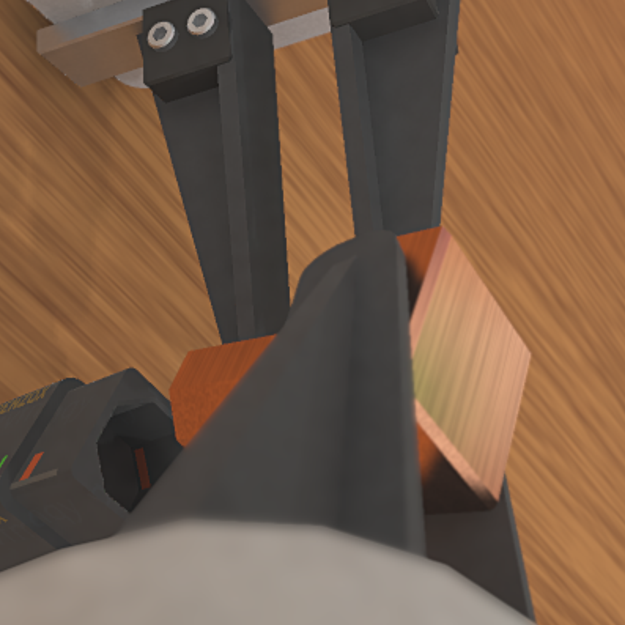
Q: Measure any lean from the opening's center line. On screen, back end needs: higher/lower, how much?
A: Higher, 7°
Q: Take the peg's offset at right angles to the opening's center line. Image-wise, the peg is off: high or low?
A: High
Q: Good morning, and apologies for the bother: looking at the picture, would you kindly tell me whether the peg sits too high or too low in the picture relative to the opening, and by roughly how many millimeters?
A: Too high, by 4.4 mm
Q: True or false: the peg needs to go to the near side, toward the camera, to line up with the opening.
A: True
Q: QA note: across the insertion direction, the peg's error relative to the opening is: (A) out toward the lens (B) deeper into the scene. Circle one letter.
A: B
